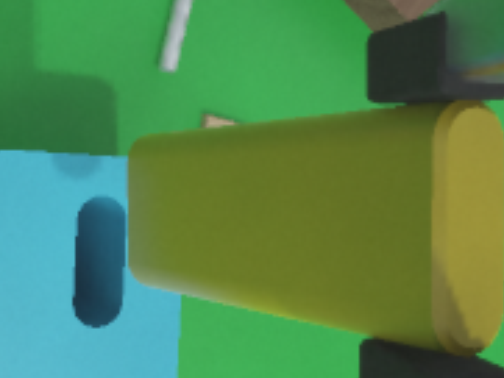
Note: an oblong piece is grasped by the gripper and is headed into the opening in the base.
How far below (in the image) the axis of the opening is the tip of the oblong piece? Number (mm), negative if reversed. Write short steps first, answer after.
Tip at (153, 210), opening at (100, 261)
Gap along the axis ≈ 39.2 mm
Pushed straight in, it lands at (85, 200)
Its miss has a component of 56.9 px toward the top of the picture
Scale that way ≈ 4.2 px/mm
Offset = 56.9 / 4.2 = 13.5 mm
=> -13.5
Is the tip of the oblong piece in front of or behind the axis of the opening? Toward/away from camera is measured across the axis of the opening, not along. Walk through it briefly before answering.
Tip at (153, 210), opening at (100, 261)
Gap along the axis ≈ 39.2 mm
Pushed straight in, it lands at (85, 200)
Its miss has a component of 29.1 px toward the viewer
Scale that way ≈ 4.09 px/mm
Offset = 29.1 / 4.09 = 7.1 mm
=> In front
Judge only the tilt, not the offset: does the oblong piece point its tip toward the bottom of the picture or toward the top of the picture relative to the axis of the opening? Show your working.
Tip at (153, 210)
50 mm back along its center line: (276, 217)
If it were straight, that would be at (280, 228)
The difference has a component of 10.2 px toward the top of the picture
At about 6.19 px/mm, that's 10.2 / 6.19 = 1.6 mm
Its back end leans asin(1.6 / 50) = 2° that way, so its tip points toward the bottom of the picture
=> Down
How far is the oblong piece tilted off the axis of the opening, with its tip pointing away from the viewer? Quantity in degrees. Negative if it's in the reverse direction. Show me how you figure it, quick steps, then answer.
If it were straight, the oblong piece would be seen about 24° from end-on
It's seen about 23° from end-on
Its back end leans 24 - 23 = 1° toward the viewer, so its tip points away from the viewer
=> 1
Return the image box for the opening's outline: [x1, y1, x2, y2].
[73, 196, 126, 327]
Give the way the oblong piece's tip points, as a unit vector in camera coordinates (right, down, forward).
[-0.59, -0.02, 0.80]
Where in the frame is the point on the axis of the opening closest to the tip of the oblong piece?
(169, 281)
